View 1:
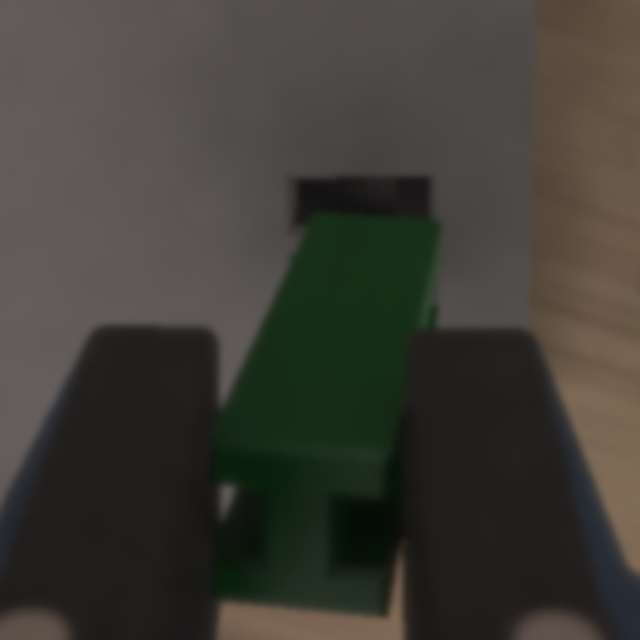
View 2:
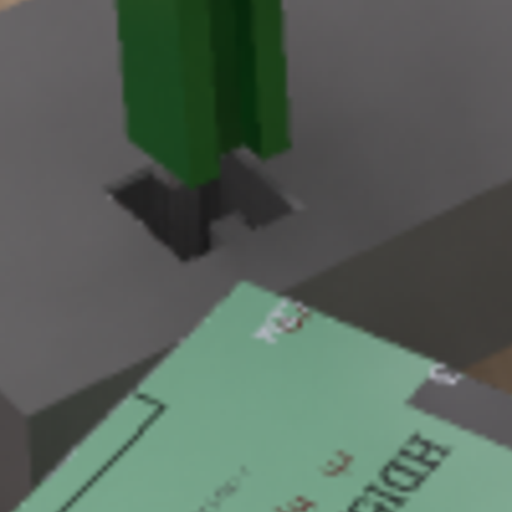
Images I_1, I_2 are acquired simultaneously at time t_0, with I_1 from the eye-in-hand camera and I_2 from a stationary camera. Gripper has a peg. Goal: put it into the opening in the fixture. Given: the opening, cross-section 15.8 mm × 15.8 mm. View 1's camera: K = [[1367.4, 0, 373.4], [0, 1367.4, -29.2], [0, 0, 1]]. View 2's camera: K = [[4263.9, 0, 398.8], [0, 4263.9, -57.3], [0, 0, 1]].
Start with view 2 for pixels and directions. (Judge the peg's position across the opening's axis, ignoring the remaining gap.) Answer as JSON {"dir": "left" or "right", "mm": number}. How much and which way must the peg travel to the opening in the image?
{"dir": "left", "mm": 1.0}

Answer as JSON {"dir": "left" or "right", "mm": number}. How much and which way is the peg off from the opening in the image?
{"dir": "right", "mm": 1.0}

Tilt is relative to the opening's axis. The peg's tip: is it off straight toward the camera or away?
Toward, by 9°.

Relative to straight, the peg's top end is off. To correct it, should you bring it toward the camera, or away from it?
toward

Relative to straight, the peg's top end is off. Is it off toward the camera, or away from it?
away

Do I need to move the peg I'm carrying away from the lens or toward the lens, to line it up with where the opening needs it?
I need to move it away from the lens.

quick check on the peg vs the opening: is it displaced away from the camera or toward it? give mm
toward the camera, 1.1 mm

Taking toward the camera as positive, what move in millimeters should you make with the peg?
-1.1 mm
